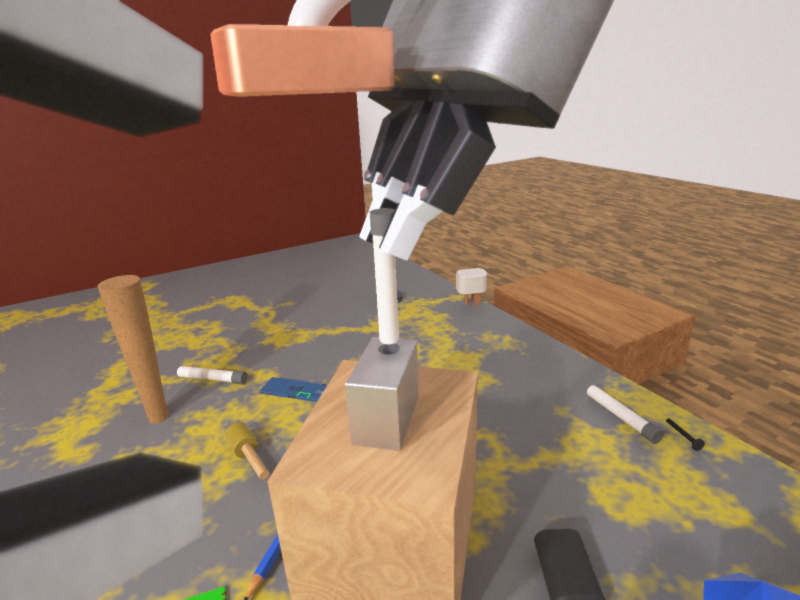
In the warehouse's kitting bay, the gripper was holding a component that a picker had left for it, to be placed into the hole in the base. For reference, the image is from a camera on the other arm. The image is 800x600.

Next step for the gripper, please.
It's lined up and straight, so slide it straight in.
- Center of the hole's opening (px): (389, 348)
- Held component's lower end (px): (389, 339)
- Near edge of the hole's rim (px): (389, 354)
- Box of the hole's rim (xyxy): [378, 343, 400, 354]
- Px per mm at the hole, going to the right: 1.9
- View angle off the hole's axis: 60°
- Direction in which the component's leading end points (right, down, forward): [0.04, 0.91, 0.41]
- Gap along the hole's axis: 5.3 mm
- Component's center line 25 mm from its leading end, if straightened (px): (386, 297)
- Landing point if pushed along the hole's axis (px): (390, 348)
